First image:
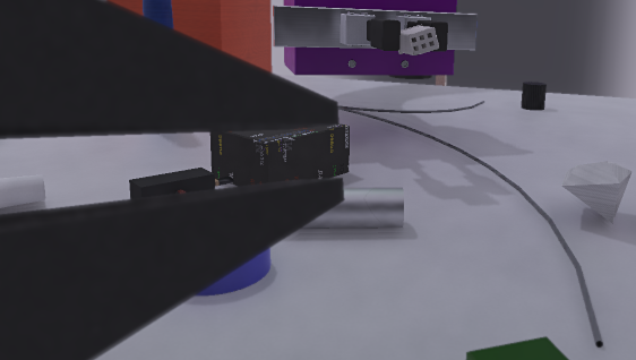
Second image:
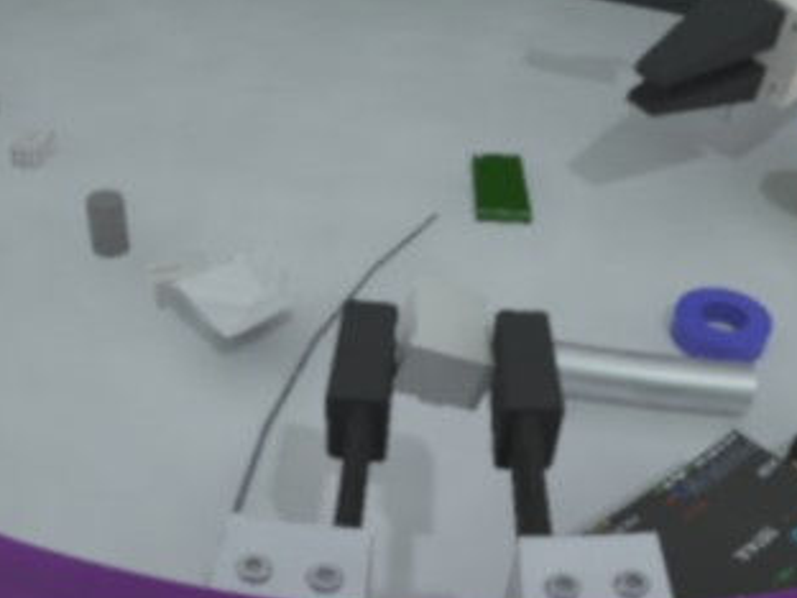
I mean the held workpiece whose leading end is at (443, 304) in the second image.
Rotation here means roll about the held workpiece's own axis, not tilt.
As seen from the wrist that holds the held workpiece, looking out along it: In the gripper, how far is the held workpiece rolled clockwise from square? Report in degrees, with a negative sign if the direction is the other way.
17
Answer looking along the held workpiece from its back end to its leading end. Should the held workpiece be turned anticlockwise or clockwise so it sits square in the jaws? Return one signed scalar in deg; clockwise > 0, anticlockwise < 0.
-17
